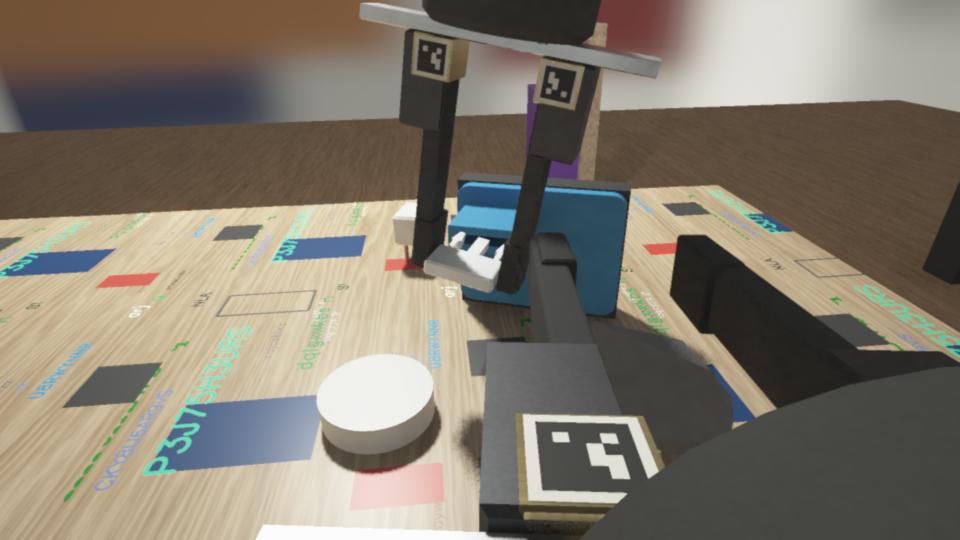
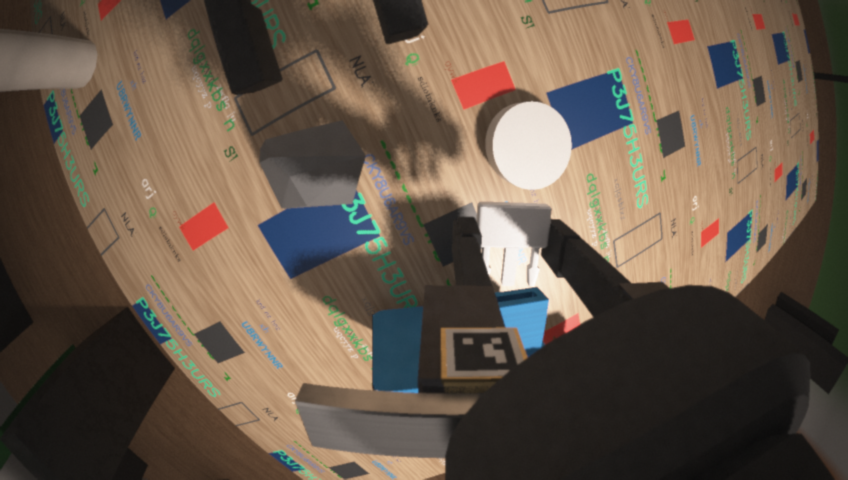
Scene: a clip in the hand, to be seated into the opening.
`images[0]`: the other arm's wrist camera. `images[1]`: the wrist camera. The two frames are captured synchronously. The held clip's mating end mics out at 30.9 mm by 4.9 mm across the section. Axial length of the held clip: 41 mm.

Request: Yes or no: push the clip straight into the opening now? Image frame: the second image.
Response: No. Tilt the clip's tail end 2° left, pivoting on its leading end. Twist it 10° counterclockwise, as seen from its tail end. Move the clip 1.7 mm right and 5.3 mm to the far side. Then push it straight in.

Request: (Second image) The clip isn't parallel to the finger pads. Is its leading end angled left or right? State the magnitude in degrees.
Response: 0°

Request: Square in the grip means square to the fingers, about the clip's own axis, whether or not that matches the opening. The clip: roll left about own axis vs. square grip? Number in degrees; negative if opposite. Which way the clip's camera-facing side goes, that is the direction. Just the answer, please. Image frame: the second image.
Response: 0
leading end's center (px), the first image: [483, 242]
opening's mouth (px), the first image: [482, 240]
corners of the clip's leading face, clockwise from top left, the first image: [460, 231], [509, 245], [507, 253], [459, 239]
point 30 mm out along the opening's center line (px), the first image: [467, 264]
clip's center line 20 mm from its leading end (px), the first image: [471, 258]
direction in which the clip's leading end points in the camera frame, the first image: [0.31, -0.44, 0.84]
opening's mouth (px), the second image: [509, 297]
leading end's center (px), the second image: [507, 283]
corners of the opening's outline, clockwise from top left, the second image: [479, 298], [533, 291], [538, 296], [482, 304]
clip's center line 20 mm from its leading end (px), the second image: [511, 246]
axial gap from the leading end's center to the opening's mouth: 11.0 mm
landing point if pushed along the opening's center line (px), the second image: [505, 302]
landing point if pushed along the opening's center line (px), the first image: [488, 234]

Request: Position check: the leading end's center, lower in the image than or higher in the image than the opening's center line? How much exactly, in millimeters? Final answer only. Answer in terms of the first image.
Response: higher, 4.3 mm
